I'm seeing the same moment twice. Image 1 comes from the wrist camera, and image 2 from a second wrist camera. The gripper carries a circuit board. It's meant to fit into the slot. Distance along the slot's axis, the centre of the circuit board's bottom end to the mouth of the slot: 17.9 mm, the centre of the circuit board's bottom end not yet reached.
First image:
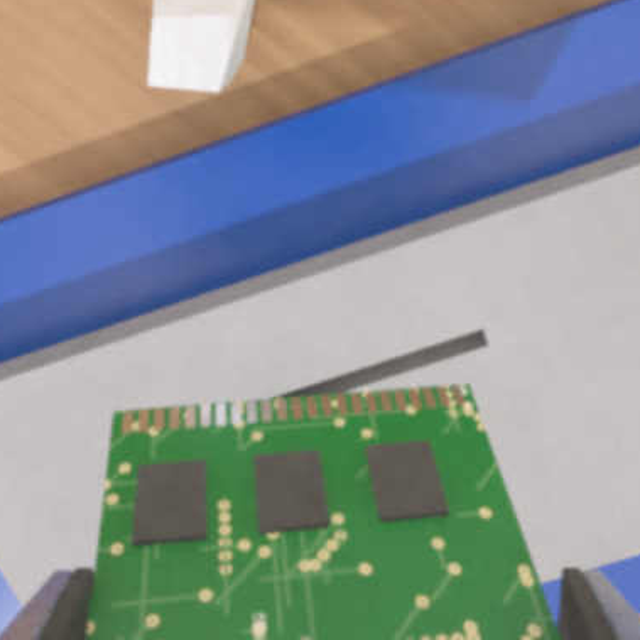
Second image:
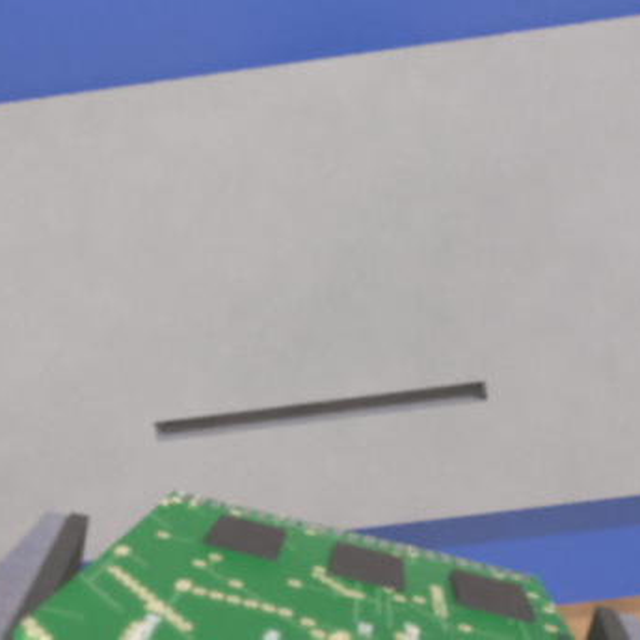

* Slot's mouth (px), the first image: (337, 385)
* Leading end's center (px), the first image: (295, 399)
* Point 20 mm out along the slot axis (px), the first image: (343, 460)
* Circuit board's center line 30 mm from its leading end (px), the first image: (321, 615)
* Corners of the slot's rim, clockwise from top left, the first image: (190, 423), (483, 328), (488, 345), (198, 439)
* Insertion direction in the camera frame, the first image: [-0.03, -0.34, 0.94]
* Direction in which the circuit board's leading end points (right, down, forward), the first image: [-0.12, -0.59, 0.80]
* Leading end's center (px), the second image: (351, 538)
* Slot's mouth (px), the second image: (319, 411)
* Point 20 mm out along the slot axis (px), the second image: (315, 477)
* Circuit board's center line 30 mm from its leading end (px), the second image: (342, 618)
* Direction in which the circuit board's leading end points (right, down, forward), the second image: [0.05, 0.14, 0.99]
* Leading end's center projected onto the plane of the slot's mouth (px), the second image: (351, 471)
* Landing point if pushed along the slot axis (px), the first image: (296, 338)
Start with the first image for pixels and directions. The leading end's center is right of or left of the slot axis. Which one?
Left
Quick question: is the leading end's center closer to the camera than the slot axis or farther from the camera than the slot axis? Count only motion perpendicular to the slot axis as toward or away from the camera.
Closer
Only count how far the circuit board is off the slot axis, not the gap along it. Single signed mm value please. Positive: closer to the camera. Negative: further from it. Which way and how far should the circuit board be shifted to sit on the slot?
-8.6
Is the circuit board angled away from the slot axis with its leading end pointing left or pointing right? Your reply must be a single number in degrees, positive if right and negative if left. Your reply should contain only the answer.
-5
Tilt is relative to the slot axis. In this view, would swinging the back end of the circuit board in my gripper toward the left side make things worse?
No
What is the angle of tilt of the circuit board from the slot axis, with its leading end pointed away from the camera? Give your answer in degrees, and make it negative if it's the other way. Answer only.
-17
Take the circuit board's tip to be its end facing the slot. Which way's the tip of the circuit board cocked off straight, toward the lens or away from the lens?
Toward
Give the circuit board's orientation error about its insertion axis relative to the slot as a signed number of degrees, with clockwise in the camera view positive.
19°
